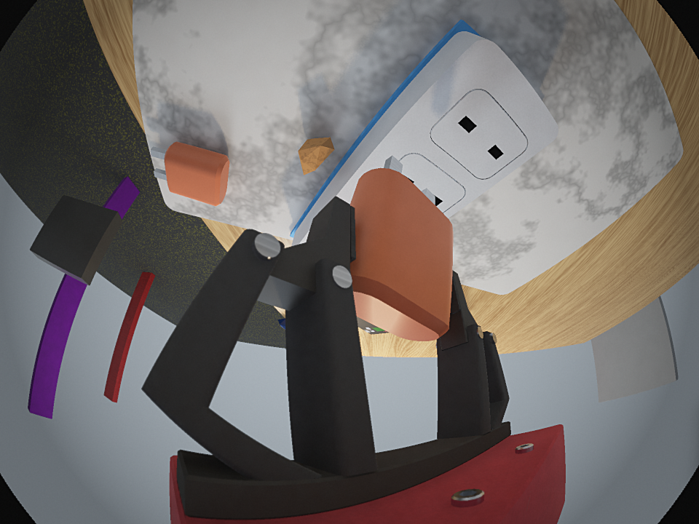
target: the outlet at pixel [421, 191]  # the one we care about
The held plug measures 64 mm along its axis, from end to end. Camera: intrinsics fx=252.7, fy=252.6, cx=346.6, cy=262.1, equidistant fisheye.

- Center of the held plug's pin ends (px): x=411, y=178
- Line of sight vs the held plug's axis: 38°
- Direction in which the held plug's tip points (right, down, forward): [0.25, -0.83, 0.50]
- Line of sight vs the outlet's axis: 42°
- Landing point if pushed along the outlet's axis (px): x=408, y=157
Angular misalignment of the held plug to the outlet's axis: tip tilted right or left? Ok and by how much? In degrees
9° right
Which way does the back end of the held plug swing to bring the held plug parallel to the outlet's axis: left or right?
Right
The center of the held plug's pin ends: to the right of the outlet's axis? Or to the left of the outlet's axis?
Left
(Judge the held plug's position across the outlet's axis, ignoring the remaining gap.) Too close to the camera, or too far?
Too close.
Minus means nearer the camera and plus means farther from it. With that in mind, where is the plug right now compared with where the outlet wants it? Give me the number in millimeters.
-23.0 mm
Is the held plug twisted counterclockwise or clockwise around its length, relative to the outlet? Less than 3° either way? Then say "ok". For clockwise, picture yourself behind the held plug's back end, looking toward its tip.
Clockwise
